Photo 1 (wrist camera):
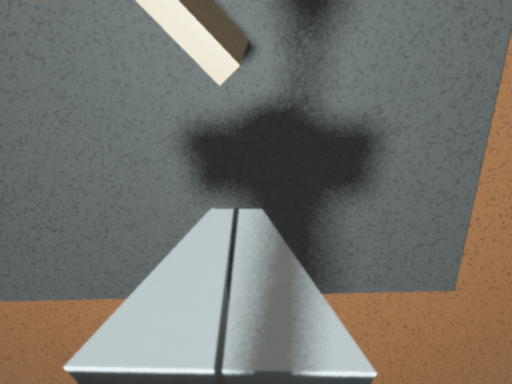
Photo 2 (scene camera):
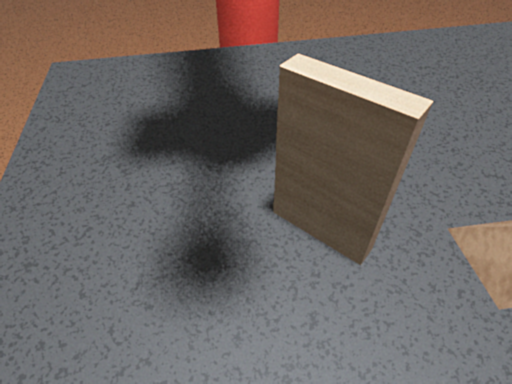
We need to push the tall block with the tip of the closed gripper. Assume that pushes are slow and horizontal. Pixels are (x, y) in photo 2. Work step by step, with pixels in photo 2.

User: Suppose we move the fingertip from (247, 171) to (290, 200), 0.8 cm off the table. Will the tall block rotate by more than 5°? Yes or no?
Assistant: Center of mass: (332, 171)
The line of the push goes through the center of mass.
That leaves almost no lever to turn it.
Answer: No
